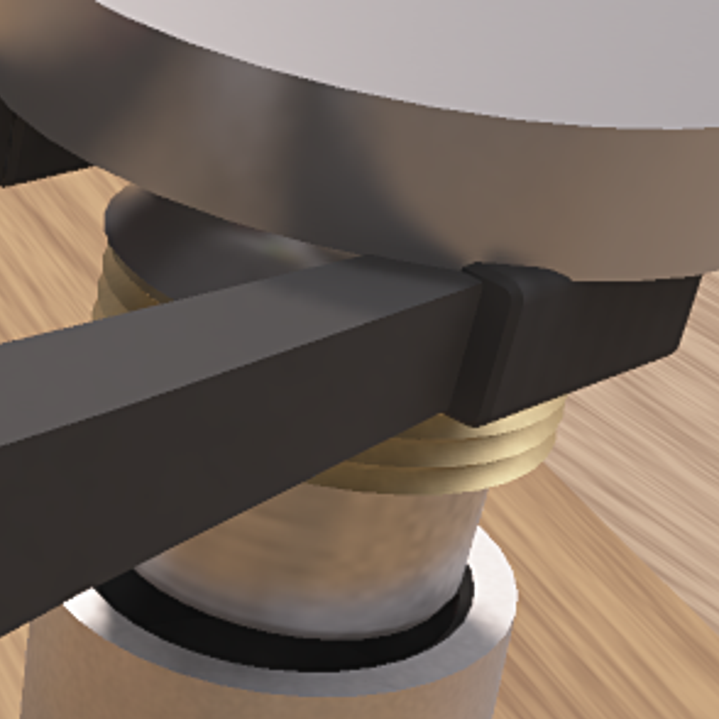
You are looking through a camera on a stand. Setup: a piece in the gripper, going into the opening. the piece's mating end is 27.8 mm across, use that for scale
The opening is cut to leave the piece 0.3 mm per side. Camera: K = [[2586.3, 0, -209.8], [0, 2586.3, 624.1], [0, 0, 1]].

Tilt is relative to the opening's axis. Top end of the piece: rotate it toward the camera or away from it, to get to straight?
Toward
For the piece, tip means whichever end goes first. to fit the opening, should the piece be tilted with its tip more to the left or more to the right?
right
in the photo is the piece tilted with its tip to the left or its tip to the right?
left
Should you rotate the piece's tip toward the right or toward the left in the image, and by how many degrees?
Toward the right, 4°
